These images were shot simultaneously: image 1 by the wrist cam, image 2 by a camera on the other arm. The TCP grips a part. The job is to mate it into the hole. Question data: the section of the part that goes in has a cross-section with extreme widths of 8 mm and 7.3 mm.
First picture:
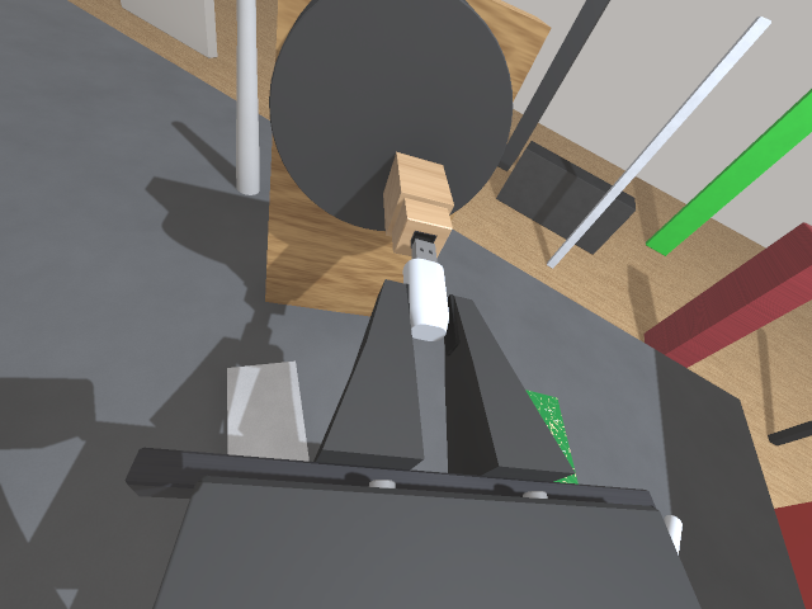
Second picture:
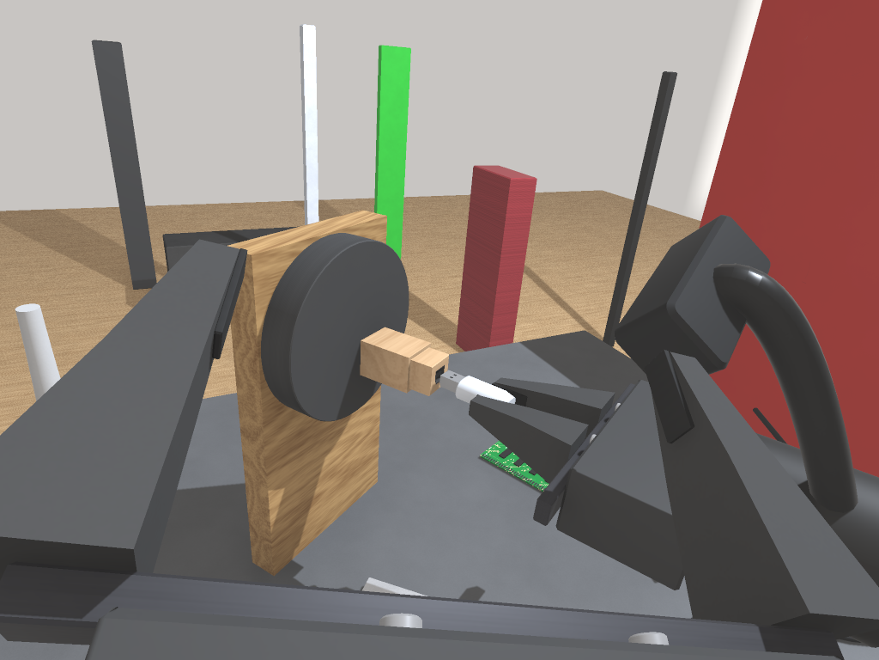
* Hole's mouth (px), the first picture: (422, 241)
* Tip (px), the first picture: (421, 247)
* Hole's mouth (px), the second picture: (439, 375)
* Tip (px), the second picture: (443, 378)
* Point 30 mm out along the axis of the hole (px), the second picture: (490, 393)
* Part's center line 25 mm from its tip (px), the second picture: (484, 395)
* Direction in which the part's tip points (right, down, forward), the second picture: [-0.82, -0.31, 0.48]
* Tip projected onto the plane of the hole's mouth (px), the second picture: (439, 376)
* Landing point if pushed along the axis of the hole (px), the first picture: (421, 243)
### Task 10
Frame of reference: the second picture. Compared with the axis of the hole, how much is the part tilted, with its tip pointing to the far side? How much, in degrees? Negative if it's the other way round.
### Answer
2
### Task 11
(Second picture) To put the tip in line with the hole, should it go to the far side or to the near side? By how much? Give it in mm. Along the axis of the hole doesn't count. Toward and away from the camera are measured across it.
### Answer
Near side, 0.5 mm
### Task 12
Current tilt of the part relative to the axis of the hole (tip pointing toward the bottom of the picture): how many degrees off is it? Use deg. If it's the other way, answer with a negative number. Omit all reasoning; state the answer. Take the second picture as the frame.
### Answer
-2
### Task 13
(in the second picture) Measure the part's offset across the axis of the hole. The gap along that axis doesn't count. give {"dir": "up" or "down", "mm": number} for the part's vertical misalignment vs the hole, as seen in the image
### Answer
{"dir": "down", "mm": 0.9}
